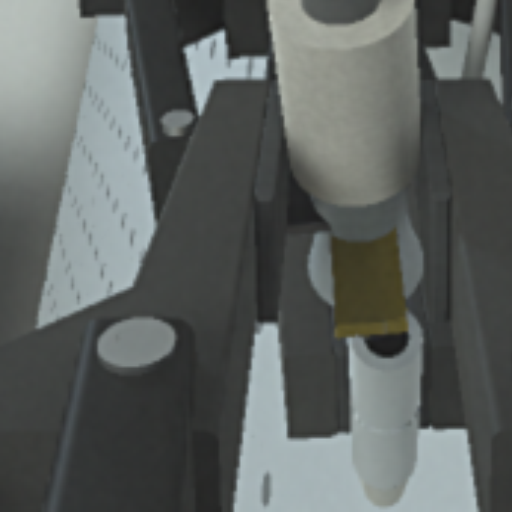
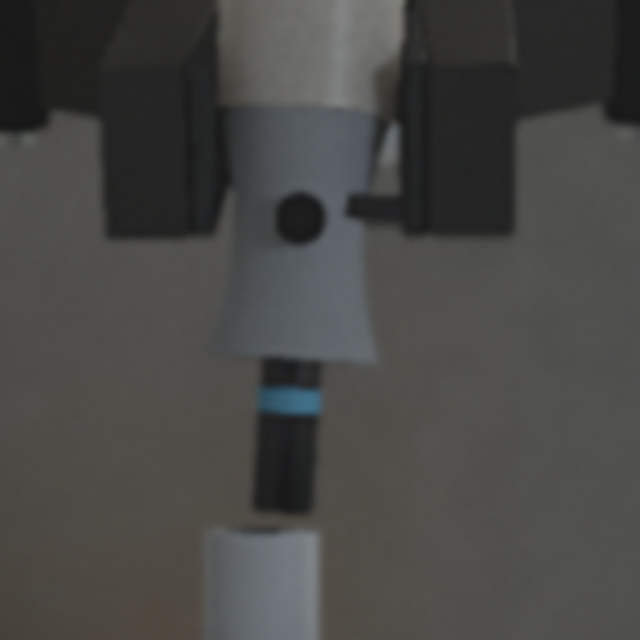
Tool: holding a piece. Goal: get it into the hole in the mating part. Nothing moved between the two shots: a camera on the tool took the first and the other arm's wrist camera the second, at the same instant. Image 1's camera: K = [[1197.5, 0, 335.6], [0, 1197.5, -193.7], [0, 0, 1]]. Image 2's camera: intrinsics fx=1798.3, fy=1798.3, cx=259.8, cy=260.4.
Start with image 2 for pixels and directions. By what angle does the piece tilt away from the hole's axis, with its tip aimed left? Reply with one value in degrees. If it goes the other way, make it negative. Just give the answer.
+3

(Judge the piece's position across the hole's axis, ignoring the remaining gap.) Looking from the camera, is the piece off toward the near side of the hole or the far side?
Near side

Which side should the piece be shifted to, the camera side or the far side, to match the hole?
The far side, 0.8 mm.

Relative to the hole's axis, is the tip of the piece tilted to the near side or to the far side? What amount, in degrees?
1° to the far side
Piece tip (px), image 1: (371, 323)
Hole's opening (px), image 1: (386, 336)
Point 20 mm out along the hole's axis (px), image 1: (388, 212)
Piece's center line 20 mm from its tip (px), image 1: (359, 194)
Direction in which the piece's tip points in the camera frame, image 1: [0.07, 0.84, 0.54]
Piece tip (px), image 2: (282, 512)
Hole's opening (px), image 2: (260, 531)
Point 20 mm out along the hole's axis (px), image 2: (260, 228)
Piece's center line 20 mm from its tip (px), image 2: (300, 207)
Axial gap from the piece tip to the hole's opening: 1.3 mm
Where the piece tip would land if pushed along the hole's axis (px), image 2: (282, 532)
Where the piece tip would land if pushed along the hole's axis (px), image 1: (371, 330)

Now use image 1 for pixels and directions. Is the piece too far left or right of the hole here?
left

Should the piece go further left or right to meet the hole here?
right

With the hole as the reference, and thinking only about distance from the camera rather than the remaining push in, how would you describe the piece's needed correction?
Closer to the camera

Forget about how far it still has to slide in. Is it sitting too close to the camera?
No

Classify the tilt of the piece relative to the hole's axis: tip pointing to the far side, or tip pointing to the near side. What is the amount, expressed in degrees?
1° to the near side
